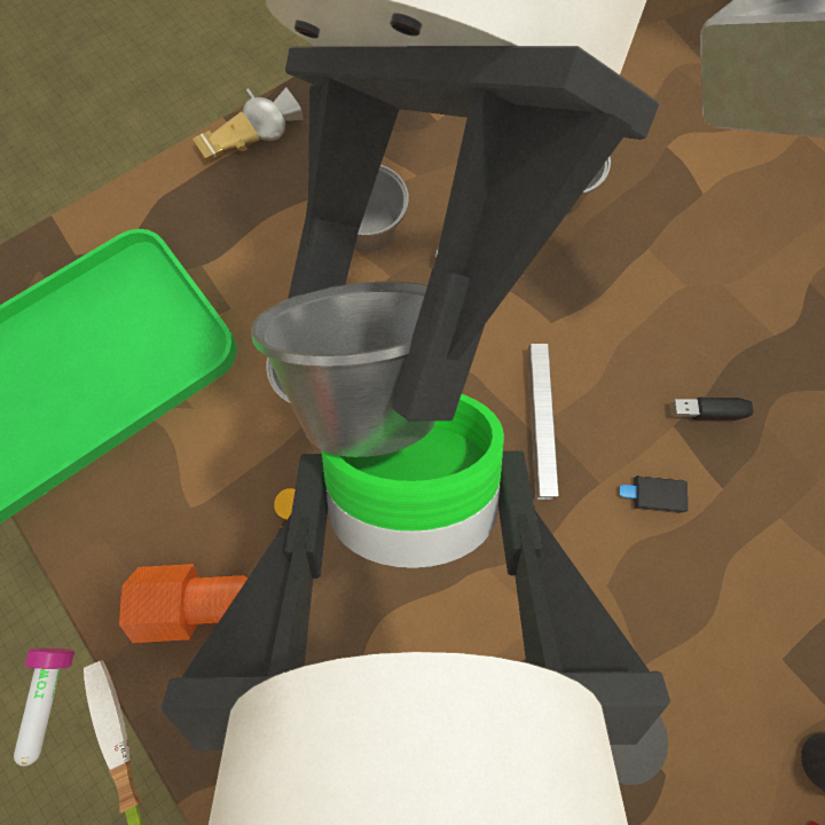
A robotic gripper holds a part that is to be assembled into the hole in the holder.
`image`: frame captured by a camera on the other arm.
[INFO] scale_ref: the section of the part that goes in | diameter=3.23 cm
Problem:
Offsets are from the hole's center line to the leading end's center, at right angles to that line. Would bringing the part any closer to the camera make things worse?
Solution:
No
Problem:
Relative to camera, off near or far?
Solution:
Far
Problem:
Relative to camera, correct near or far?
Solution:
Near
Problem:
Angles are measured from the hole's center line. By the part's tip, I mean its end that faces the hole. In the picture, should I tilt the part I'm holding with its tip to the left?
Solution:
Yes
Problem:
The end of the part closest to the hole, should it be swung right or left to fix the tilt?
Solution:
It should be swung left.
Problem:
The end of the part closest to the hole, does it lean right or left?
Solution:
It leans right.
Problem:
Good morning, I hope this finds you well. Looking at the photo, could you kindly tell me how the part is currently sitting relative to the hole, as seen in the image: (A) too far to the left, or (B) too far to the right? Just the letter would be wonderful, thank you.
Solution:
A
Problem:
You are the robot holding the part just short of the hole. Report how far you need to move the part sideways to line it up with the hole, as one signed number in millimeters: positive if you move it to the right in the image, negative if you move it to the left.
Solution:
+10 mm
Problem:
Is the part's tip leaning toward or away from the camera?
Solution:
It's leaning toward the camera.
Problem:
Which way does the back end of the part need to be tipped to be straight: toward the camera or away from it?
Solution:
The back end needs to be tipped toward the camera.
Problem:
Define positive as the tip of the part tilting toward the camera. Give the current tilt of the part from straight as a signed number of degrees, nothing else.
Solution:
3
